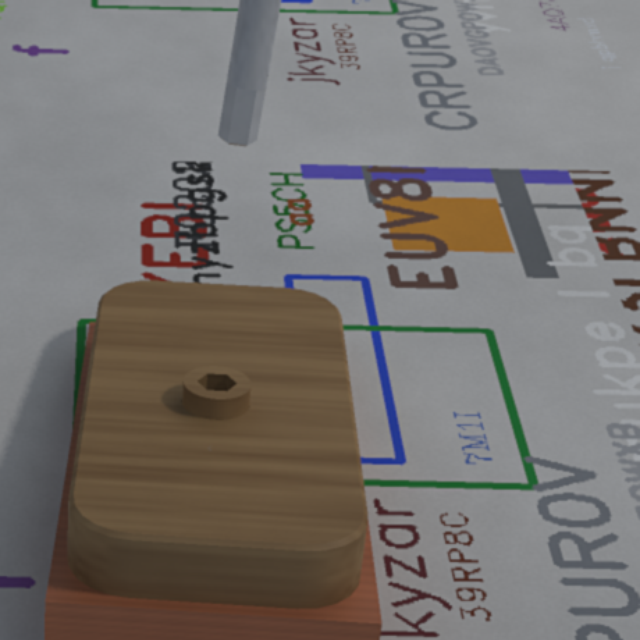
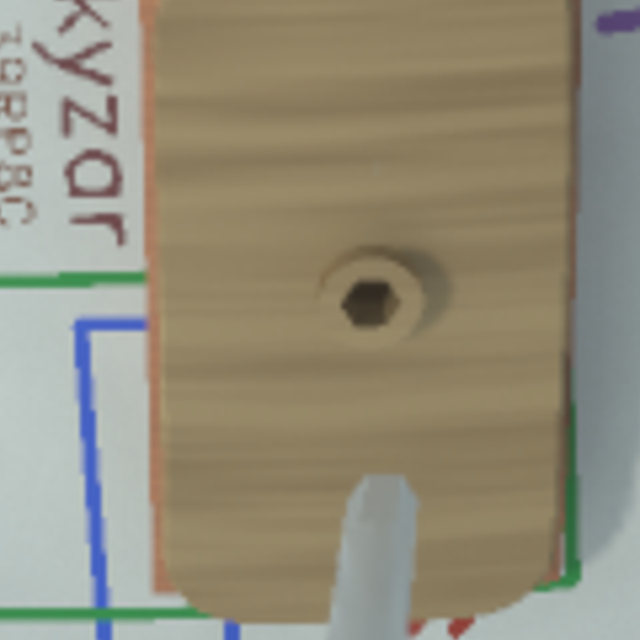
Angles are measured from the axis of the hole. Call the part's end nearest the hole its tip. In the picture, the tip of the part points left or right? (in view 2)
right
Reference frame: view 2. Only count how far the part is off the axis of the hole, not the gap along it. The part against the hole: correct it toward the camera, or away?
toward the camera
